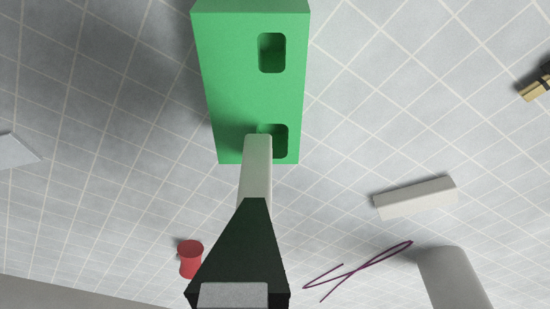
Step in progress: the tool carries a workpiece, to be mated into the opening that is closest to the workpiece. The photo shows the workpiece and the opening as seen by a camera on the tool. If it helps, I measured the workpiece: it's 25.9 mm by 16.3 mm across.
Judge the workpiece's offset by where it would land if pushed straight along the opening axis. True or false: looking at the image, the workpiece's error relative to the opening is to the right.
False

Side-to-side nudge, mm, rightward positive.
8 mm

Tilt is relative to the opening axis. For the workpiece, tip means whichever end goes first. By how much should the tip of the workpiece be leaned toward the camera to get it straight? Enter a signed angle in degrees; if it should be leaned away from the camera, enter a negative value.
2°
